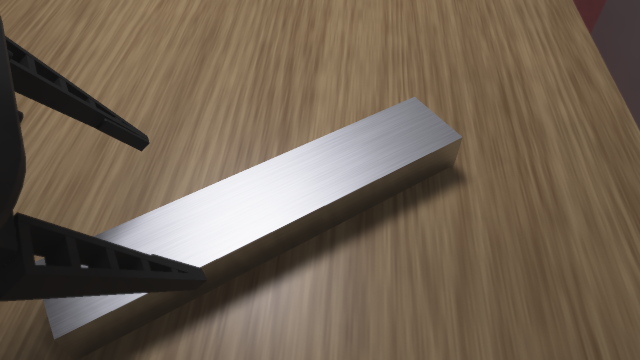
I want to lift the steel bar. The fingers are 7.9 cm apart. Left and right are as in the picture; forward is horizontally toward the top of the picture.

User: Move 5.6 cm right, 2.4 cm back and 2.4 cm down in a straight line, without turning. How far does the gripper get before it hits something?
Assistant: About 5.1 cm
